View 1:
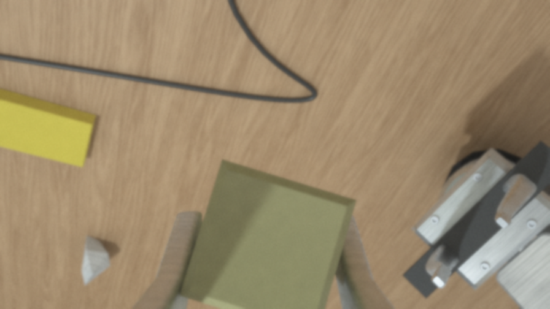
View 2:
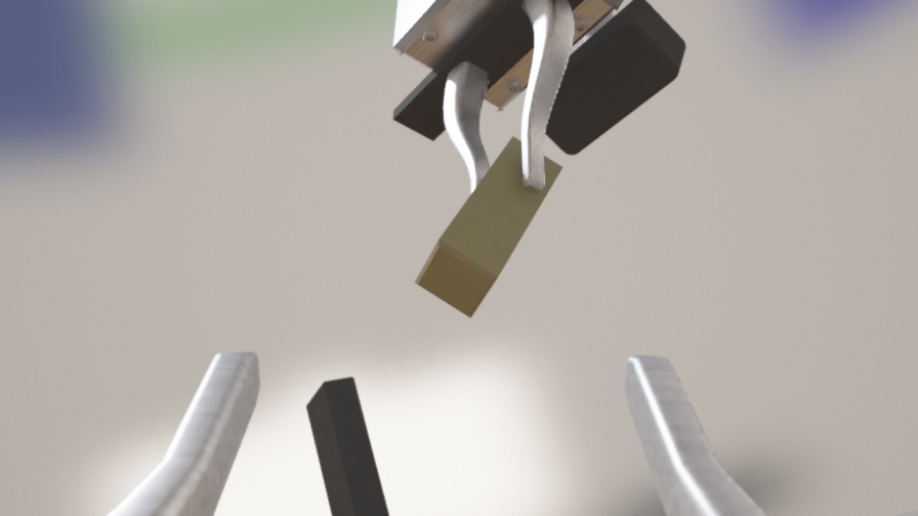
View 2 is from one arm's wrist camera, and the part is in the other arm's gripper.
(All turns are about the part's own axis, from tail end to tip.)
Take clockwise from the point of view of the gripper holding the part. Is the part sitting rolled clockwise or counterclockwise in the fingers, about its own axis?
clockwise
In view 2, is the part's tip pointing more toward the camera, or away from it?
toward
